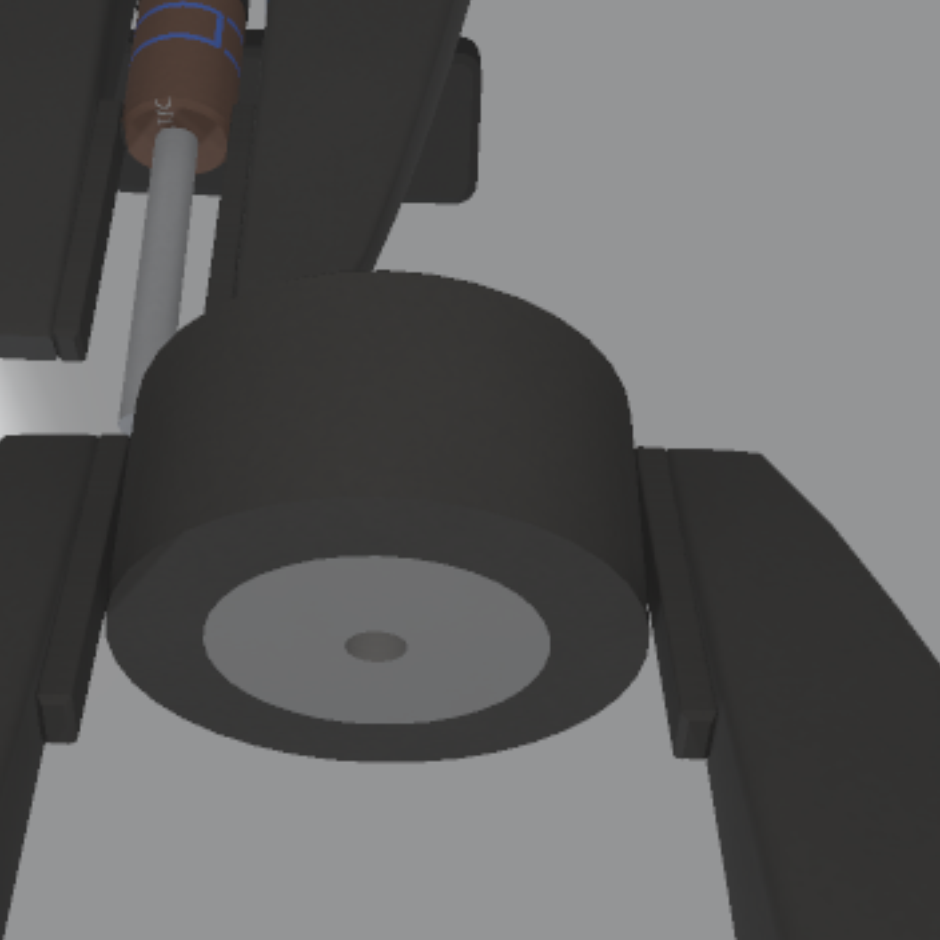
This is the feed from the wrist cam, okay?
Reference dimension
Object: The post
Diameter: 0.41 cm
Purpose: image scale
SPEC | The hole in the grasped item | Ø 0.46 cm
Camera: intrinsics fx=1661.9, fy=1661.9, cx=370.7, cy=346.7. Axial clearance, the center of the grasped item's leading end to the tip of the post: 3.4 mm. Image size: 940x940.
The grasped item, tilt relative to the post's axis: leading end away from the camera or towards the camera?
away
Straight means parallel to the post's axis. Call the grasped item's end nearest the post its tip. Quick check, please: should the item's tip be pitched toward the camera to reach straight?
Yes
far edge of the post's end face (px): [142, 439]
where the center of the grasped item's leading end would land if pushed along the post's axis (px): [383, 390]
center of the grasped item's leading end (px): [382, 425]
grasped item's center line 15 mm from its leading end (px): [378, 589]
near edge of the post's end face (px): [141, 413]
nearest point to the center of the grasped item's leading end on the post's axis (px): [138, 460]
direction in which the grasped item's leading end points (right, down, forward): [0.03, -0.78, 0.62]
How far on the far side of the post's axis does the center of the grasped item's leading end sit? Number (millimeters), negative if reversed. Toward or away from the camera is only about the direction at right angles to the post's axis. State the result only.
-8.1
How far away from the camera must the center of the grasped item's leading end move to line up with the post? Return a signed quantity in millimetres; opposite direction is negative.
8.1
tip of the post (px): [142, 426]
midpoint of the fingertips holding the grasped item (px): [381, 459]
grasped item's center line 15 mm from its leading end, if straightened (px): [379, 595]
